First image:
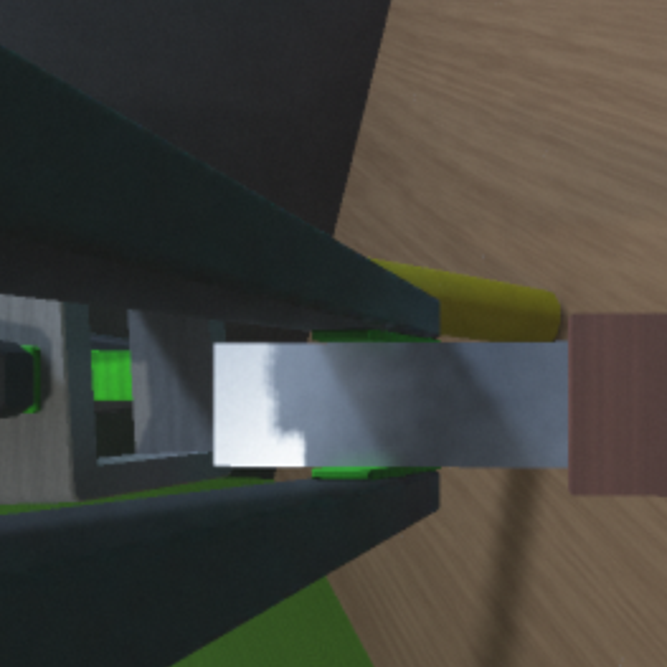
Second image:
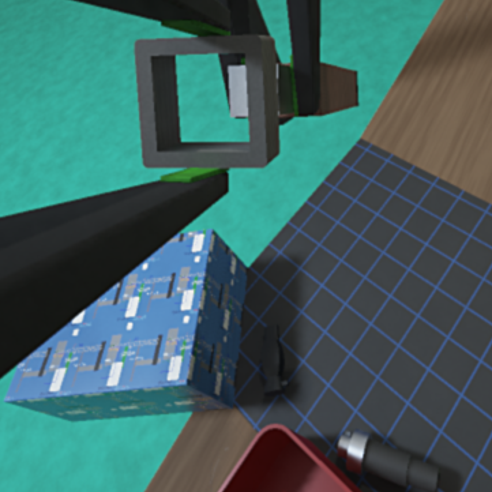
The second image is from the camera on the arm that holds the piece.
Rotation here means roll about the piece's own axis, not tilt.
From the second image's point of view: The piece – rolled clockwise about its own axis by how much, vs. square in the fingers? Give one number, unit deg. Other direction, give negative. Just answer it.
-1.3
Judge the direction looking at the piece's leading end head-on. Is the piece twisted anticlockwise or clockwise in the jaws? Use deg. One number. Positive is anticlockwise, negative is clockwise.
-1.3
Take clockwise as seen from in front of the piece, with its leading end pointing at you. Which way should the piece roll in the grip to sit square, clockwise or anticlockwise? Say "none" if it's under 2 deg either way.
none
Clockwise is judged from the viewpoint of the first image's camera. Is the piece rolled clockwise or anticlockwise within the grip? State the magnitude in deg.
1.3 deg clockwise
